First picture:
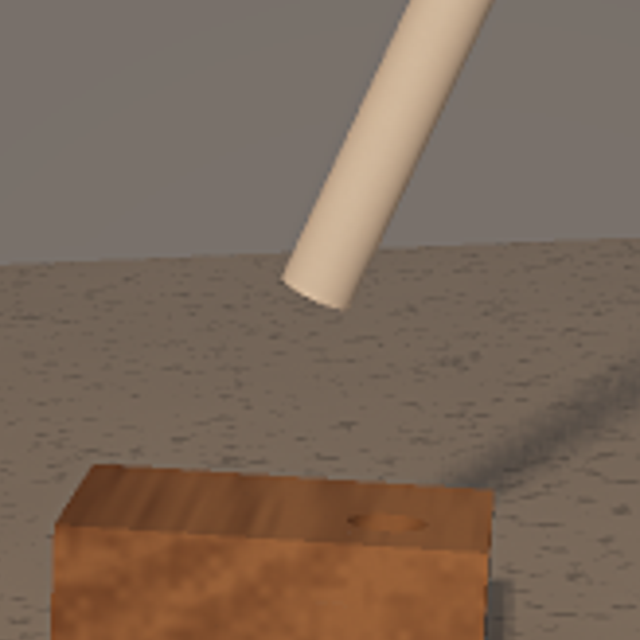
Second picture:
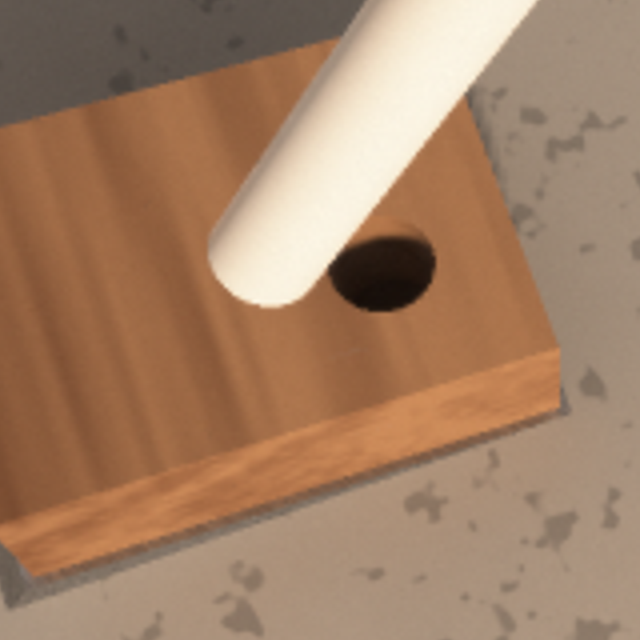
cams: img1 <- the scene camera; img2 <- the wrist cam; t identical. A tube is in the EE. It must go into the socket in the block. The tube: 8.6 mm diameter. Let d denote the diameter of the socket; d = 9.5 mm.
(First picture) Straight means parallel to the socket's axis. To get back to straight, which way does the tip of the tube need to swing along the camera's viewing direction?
Toward the camera

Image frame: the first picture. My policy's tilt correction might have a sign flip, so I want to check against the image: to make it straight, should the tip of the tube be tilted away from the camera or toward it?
The tip should be tilted toward the camera.

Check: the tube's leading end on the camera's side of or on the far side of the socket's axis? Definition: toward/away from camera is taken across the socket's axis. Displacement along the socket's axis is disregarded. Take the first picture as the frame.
Camera's side

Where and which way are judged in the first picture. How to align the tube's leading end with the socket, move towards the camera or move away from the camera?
Away

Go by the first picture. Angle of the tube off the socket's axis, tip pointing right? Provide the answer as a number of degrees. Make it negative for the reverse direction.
-22

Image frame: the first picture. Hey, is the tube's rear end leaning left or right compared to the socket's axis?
Right
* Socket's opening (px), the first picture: (387, 522)
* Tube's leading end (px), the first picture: (315, 292)
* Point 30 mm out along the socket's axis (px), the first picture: (402, 271)
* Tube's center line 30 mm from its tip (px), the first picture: (426, 55)
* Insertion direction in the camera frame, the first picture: [-0.06, 0.96, 0.26]
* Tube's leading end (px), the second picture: (264, 255)
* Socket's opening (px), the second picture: (381, 263)
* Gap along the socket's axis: 28.0 mm
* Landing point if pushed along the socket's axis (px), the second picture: (300, 362)
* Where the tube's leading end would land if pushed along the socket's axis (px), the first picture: (303, 529)
